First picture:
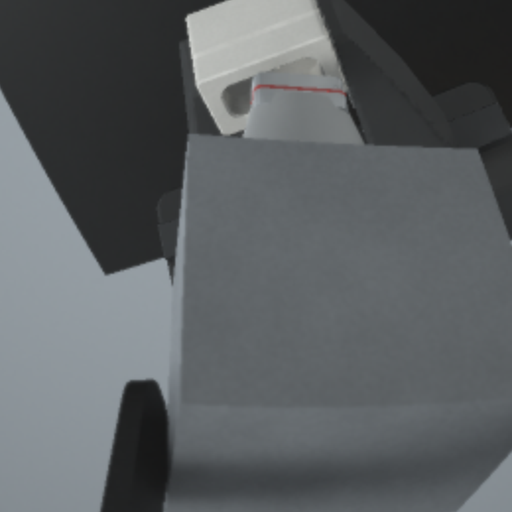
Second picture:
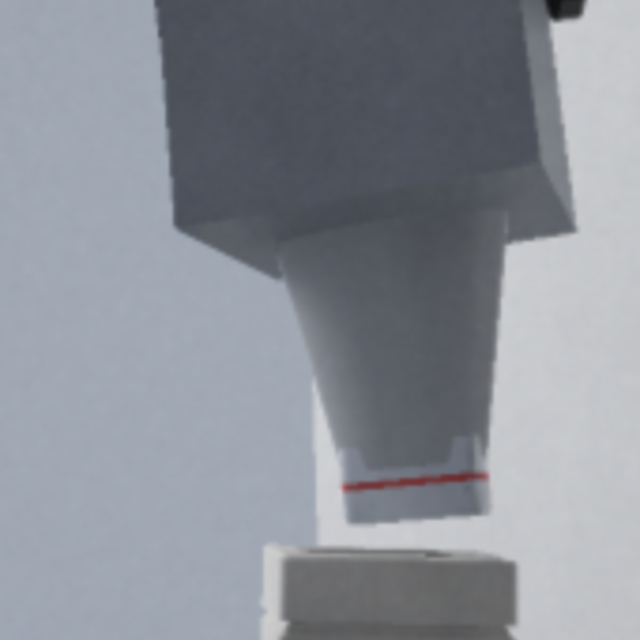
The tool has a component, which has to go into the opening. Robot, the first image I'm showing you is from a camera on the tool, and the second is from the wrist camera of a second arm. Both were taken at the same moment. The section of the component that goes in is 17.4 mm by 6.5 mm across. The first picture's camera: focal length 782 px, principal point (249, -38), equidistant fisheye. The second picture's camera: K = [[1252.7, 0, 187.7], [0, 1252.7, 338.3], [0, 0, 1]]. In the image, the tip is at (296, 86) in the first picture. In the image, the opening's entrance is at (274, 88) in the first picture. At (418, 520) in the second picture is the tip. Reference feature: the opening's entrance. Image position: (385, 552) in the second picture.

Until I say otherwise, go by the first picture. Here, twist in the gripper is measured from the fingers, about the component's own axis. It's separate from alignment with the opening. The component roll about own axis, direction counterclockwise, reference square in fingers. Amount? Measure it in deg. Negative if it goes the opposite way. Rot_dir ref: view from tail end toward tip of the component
-17
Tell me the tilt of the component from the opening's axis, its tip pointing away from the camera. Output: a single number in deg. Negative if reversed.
4
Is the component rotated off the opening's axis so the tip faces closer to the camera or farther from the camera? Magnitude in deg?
Farther, 4 deg
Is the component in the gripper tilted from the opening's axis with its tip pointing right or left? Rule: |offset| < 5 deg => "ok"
Right
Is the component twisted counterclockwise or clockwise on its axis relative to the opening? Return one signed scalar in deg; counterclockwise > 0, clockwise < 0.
-26
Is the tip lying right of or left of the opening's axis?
Right
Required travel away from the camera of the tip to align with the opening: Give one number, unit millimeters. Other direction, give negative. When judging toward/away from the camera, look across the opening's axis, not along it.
2
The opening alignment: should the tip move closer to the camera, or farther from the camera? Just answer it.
Farther
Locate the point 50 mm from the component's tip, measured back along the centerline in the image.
(323, 300)
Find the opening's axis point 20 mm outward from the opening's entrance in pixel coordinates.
(293, 161)
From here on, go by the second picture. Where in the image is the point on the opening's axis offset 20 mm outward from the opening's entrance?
(387, 384)
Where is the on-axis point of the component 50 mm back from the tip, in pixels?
(377, 127)
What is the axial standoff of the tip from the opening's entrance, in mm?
4 mm
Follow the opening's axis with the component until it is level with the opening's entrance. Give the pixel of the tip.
(418, 551)
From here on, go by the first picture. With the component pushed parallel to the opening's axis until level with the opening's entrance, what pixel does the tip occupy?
(292, 74)
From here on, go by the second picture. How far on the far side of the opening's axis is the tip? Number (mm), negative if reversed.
3
